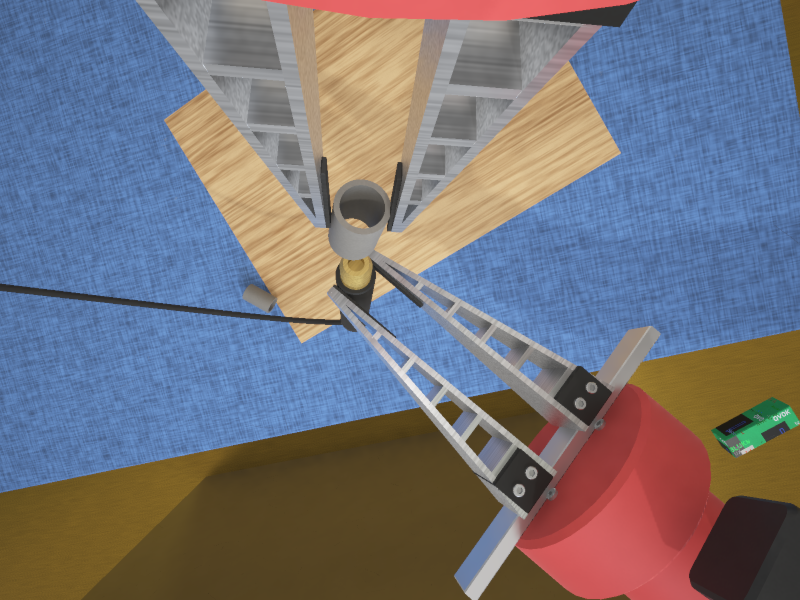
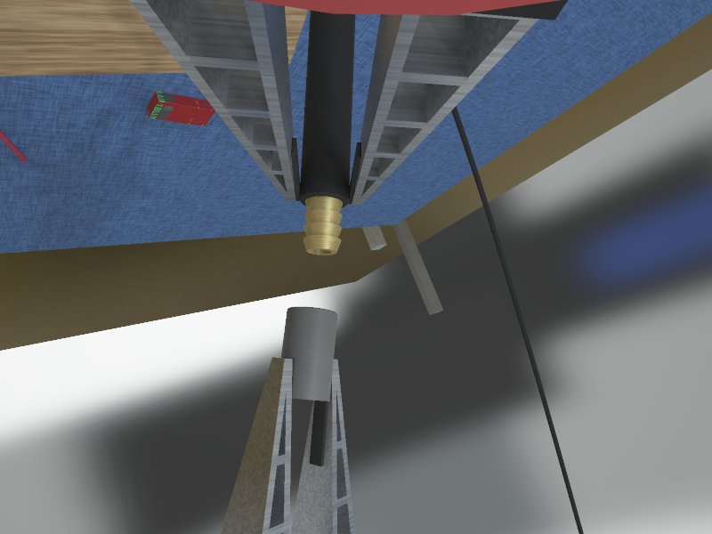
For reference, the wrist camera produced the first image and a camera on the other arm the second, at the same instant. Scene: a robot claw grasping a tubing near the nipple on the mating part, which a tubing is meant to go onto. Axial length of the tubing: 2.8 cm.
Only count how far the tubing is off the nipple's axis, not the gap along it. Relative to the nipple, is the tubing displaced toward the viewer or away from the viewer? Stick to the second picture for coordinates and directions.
Away from the viewer
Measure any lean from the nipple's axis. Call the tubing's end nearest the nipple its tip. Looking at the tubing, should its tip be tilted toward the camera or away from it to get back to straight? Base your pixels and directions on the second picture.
toward
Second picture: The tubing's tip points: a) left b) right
b
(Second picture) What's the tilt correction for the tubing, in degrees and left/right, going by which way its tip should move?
3° left
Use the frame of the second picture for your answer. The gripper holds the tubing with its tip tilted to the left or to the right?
The tip is tilted to the right.
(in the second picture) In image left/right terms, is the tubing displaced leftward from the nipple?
Yes
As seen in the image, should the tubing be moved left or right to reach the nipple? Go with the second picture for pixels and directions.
Right
